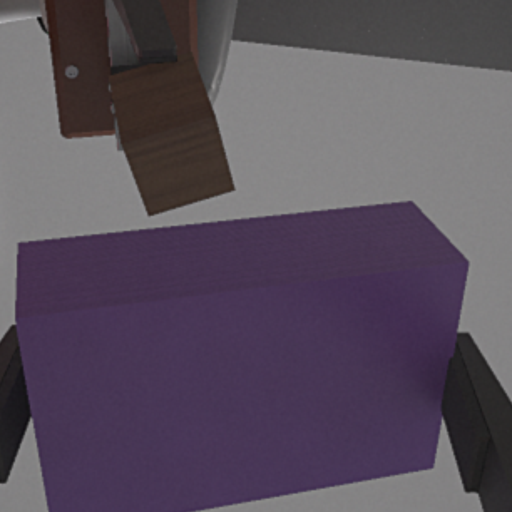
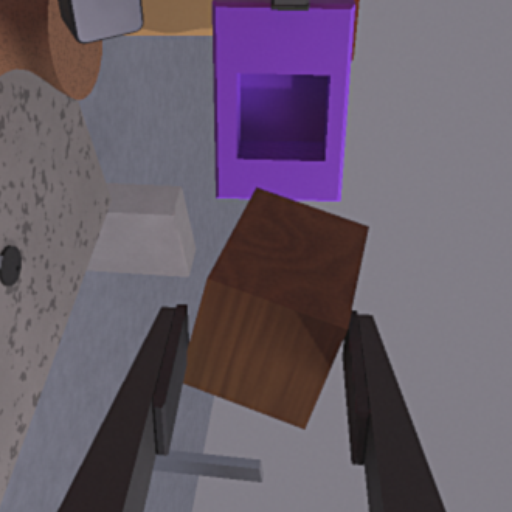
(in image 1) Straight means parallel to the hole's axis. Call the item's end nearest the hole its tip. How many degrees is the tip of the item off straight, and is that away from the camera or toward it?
10°, away from the camera
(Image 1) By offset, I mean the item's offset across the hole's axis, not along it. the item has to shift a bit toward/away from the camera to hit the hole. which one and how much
toward, 4.3 mm
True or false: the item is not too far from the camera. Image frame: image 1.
False
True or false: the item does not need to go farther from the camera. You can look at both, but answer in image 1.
True
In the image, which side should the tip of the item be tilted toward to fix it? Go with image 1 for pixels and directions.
Right
